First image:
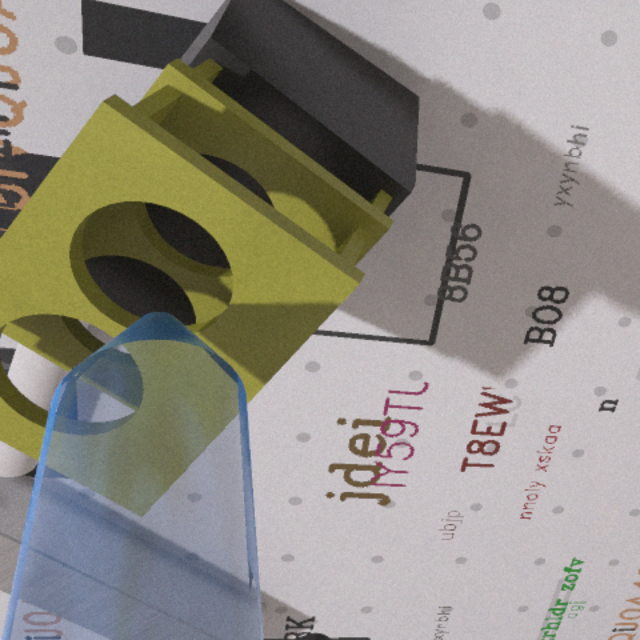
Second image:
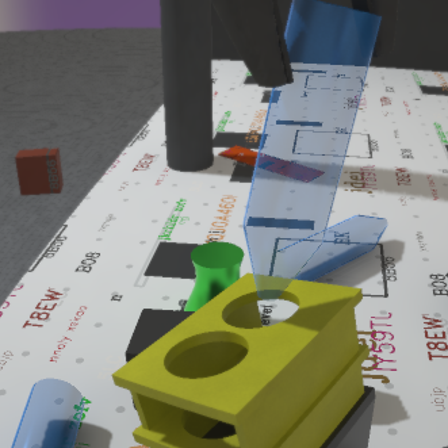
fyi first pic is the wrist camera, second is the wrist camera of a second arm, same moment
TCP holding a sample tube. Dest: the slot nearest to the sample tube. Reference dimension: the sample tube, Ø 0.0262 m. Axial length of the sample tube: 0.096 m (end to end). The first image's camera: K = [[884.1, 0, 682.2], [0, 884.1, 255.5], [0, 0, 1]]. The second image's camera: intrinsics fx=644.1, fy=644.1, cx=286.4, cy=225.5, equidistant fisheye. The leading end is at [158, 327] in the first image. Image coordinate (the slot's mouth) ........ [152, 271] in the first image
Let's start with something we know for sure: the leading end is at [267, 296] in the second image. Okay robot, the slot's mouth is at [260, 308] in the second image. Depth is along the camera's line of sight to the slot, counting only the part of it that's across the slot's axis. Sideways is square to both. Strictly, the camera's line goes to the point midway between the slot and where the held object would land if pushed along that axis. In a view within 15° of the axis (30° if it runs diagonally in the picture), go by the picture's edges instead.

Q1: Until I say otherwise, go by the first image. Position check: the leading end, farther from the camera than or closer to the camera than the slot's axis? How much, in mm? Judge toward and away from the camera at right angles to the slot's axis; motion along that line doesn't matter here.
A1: Farther, 3.1 mm
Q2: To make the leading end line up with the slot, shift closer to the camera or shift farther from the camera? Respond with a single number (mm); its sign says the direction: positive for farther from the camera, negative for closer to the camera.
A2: -3.1
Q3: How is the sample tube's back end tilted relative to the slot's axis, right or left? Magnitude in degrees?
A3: Right, 18°
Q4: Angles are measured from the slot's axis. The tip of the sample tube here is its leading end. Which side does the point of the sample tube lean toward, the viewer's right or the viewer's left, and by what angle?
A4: The viewer's left, 18°
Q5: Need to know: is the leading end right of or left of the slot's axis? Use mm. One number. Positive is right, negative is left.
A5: 7.0
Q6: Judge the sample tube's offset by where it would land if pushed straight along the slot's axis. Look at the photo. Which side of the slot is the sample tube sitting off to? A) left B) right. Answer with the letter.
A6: B
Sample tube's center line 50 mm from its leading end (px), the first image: [145, 533]
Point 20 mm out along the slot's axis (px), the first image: [93, 330]
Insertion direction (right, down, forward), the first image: [-0.07, -0.45, 0.89]
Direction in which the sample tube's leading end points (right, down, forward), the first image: [-0.42, -0.48, 0.77]
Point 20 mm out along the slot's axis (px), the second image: [250, 255]
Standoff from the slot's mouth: 7.5 mm
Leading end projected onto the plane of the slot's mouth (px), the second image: [271, 315]
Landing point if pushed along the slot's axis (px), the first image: [177, 306]
